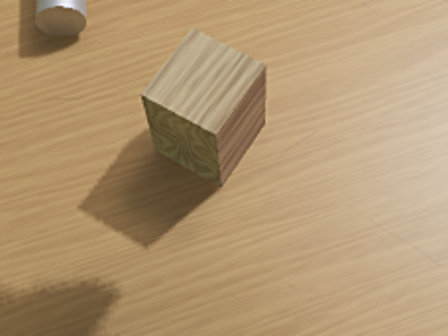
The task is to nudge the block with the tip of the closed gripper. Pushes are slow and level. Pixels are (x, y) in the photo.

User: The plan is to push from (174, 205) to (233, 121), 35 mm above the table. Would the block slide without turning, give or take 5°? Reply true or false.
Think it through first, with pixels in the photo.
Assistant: In the photo, it goes mostly up.
The center of mass is at (207, 110). Projected to the push's height, it's at (206, 98).
The push's line passes right of the center of mass.
Pushing up, right of the center of mass, turns it counterclockwise.
Answer: false
